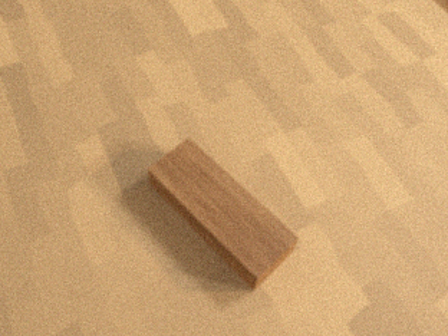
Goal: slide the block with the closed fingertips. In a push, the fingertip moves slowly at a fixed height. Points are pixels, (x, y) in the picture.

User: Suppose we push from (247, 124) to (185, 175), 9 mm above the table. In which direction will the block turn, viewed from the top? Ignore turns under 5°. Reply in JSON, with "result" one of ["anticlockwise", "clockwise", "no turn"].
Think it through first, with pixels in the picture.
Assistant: In the picture, it goes mostly left.
The center of mass is at (219, 209).
The push's line passes above the center of mass.
Pushing left, above the center of mass, turns it counterclockwise.
Answer: {"result": "anticlockwise"}
